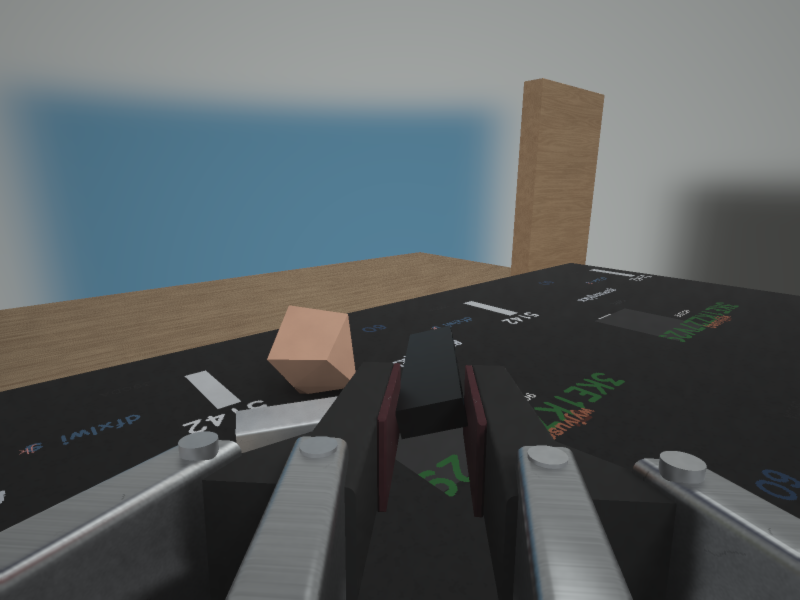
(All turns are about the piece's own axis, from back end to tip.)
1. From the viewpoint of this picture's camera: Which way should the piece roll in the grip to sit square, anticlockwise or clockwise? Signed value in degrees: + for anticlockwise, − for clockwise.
-14

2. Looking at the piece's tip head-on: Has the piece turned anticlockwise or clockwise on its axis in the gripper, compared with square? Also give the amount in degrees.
14° clockwise
